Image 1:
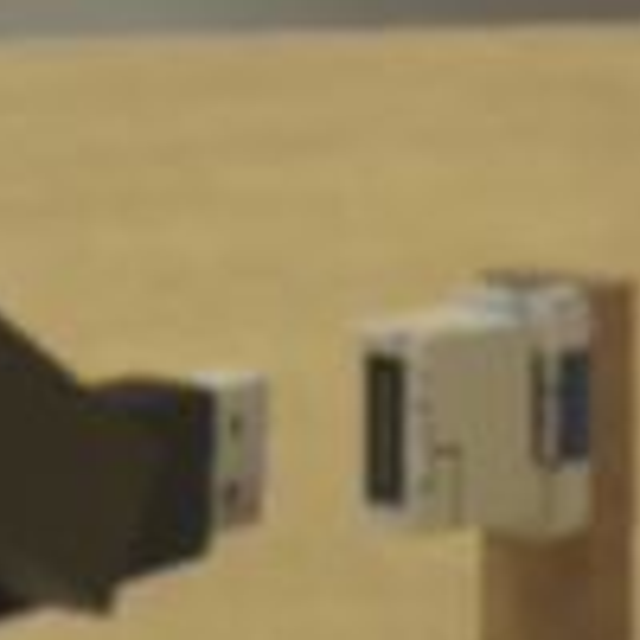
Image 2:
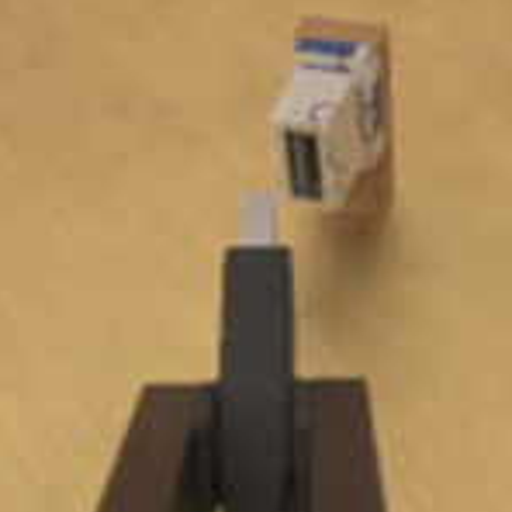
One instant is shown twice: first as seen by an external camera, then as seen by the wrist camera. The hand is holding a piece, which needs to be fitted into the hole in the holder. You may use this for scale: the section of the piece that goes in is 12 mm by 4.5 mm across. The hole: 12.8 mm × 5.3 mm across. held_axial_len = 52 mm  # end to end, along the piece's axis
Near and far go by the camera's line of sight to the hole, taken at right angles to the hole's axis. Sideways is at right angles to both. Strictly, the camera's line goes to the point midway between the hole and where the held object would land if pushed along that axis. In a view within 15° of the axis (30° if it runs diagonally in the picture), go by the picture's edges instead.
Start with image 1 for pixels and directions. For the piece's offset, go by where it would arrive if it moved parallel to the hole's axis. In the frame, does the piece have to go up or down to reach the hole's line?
It has to go down in the frame.

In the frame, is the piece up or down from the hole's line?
It's up from the line in the frame.

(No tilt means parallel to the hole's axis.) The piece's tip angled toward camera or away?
away

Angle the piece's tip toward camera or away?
toward

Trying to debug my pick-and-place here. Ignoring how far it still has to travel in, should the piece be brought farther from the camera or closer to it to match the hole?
Closer
